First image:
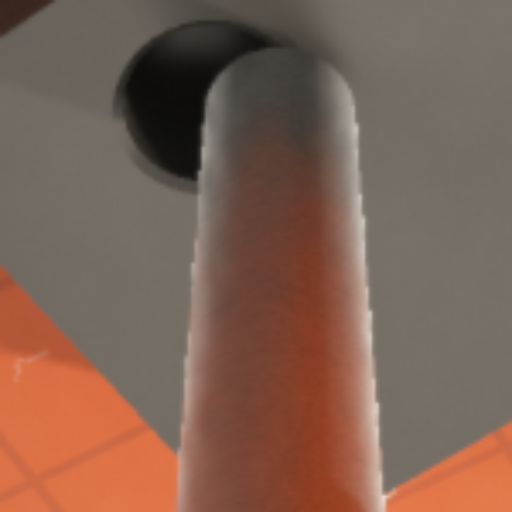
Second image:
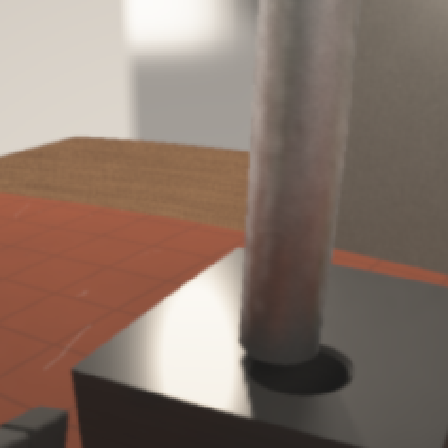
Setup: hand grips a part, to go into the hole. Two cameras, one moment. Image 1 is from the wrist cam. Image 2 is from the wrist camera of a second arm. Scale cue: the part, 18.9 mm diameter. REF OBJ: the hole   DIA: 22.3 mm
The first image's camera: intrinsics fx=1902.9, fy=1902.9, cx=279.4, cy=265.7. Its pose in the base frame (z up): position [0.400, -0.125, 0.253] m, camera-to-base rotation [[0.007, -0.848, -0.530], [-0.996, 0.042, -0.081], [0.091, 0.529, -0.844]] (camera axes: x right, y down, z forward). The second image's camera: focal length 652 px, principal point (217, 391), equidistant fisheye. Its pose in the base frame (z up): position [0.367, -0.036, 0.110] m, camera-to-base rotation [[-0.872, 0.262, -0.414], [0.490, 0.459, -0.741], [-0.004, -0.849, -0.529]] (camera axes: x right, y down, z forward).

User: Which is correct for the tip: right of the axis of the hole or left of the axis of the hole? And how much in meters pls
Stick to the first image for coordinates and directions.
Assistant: right, 0.0084 m
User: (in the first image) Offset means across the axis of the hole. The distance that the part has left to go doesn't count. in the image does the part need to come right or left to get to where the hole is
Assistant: left
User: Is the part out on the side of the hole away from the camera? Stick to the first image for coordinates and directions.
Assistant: Yes
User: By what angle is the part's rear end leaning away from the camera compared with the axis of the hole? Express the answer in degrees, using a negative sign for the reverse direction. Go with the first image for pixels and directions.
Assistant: -1
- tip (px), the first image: (279, 115)
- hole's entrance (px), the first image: (211, 109)
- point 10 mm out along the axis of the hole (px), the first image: (216, 147)
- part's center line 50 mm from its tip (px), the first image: (279, 336)
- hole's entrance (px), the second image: (300, 366)
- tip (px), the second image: (279, 341)
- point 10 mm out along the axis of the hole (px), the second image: (302, 326)
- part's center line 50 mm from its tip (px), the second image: (299, 129)
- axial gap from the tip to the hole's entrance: 0.0024 m
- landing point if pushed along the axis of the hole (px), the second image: (278, 350)
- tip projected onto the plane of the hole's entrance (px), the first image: (278, 107)
